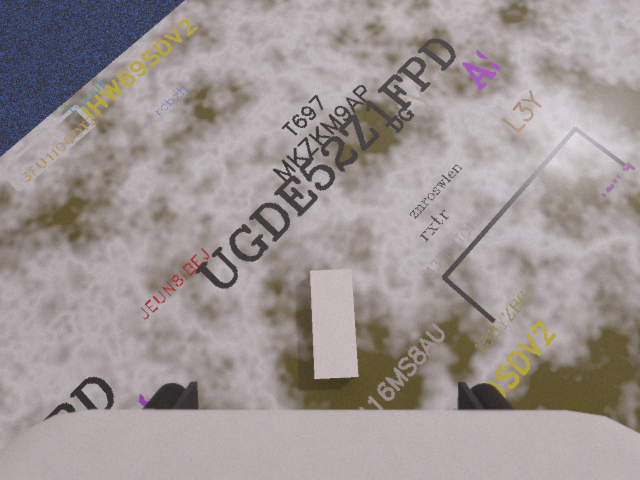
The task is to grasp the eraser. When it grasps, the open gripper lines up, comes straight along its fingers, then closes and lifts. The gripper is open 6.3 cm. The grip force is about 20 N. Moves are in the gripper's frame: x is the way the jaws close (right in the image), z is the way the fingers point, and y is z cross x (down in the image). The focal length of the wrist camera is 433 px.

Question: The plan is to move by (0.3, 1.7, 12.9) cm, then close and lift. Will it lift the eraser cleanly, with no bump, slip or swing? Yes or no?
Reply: No

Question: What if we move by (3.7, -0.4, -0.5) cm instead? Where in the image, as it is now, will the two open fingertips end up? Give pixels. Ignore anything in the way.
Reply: (352, 404) and (626, 405)

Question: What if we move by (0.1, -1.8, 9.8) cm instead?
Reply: (261, 267) and (396, 266)

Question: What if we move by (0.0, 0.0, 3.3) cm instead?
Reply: (228, 357) and (426, 357)

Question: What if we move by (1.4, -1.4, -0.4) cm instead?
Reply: (251, 360) and (526, 360)
